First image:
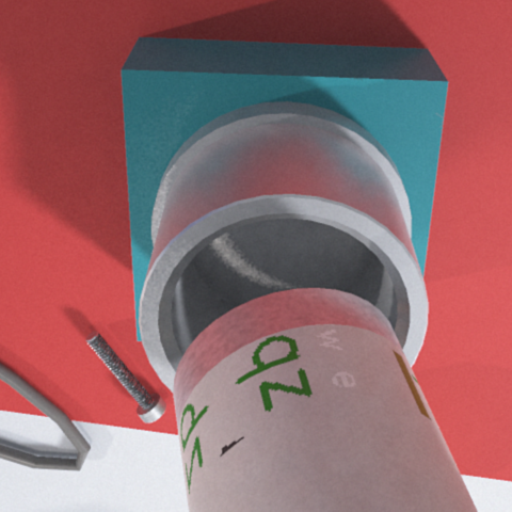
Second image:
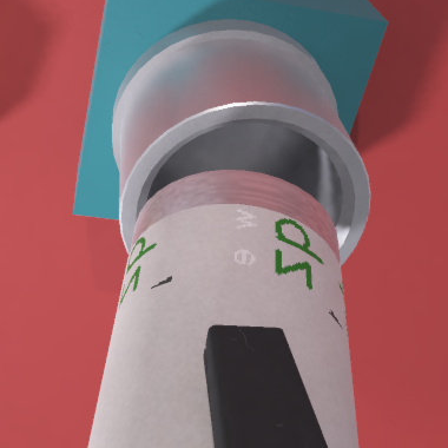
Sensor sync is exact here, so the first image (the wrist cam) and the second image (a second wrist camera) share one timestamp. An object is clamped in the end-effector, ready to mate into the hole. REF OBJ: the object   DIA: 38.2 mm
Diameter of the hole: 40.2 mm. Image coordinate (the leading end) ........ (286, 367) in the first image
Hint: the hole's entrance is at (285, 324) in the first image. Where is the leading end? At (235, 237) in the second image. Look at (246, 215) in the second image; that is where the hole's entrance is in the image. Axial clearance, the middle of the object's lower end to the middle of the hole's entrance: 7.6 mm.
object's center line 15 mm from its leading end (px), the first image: (307, 437)
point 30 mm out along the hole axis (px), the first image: (289, 448)
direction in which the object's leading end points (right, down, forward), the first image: [-0.27, -0.55, 0.79]
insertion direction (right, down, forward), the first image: [-0.08, -0.44, 0.89]
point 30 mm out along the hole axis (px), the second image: (274, 325)
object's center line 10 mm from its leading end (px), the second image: (233, 279)
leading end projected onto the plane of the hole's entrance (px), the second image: (230, 214)
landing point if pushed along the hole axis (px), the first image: (285, 340)
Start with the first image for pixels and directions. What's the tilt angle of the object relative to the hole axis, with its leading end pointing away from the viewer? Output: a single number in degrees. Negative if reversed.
-8
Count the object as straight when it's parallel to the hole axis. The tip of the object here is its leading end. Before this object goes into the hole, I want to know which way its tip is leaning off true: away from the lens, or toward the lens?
Toward the lens
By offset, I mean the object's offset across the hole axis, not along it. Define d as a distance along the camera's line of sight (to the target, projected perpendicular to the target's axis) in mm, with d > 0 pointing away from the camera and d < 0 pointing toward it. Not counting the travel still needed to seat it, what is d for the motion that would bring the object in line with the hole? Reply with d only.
-3.4
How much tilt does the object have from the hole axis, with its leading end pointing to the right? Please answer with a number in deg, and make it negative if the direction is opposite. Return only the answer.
-11
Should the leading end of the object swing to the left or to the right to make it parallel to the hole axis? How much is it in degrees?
right, 11°
